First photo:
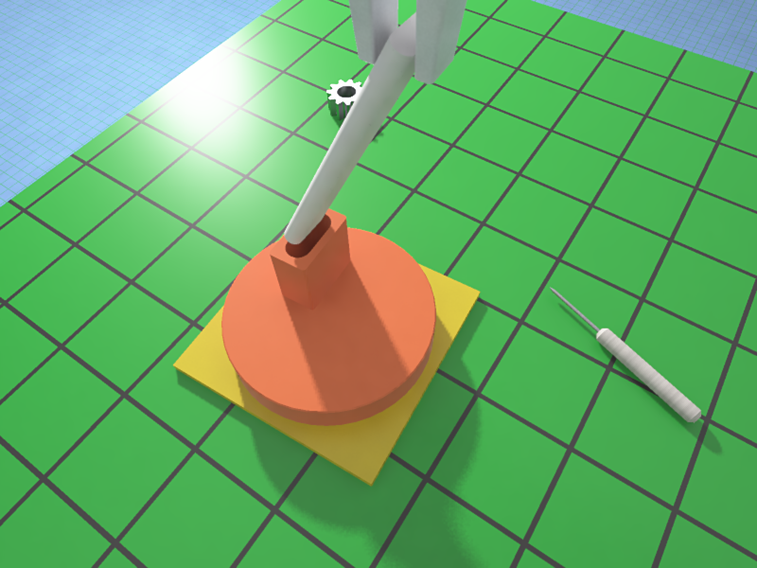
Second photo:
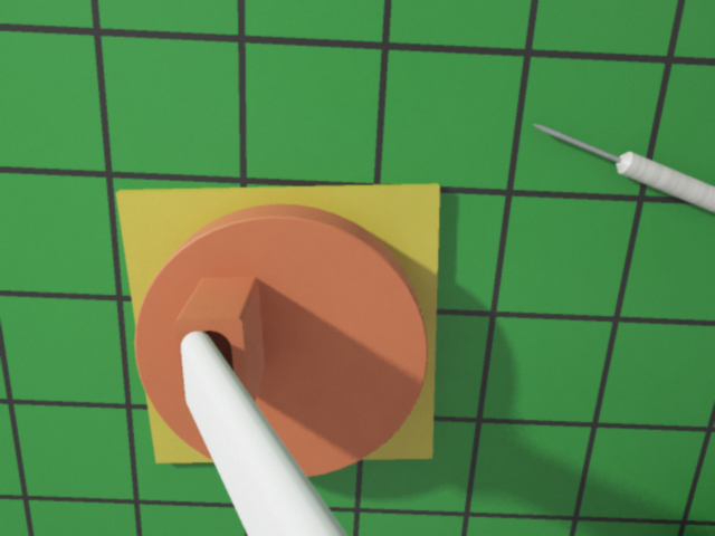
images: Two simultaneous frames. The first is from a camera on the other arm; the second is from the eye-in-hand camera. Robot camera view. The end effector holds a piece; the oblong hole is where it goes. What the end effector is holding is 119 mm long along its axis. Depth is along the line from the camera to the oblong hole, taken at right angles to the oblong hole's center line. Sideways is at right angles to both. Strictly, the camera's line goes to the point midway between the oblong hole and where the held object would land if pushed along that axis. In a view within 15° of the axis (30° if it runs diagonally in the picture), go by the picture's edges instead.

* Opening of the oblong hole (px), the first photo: (308,234)
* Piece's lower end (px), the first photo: (304,224)
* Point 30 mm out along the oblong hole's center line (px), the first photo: (300,191)
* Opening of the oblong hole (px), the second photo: (213,372)
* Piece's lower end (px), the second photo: (198,371)
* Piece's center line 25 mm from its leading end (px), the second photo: (217,404)
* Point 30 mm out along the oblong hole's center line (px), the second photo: (190,428)
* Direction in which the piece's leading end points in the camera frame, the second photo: [-0.42, -0.21, 0.88]
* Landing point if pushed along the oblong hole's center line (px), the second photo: (200,366)
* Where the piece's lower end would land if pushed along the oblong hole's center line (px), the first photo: (304,228)
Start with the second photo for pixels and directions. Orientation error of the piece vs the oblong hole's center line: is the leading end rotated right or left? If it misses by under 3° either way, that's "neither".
Left
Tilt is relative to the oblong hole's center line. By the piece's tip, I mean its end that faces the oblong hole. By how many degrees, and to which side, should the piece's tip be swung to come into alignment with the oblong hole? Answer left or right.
19.8 degrees, right
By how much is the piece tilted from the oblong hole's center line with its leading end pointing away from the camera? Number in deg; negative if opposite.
+16.3
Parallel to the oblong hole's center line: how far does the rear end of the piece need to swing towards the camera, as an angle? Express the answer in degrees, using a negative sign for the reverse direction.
-16.3
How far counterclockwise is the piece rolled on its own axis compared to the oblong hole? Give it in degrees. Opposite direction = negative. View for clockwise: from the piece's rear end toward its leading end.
-1.1
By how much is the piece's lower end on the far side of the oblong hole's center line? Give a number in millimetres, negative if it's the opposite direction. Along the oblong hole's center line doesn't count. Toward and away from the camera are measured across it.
-0.4
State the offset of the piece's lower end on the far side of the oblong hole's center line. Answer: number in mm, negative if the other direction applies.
-0.4
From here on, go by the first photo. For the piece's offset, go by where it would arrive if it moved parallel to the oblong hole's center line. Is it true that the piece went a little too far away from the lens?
Yes
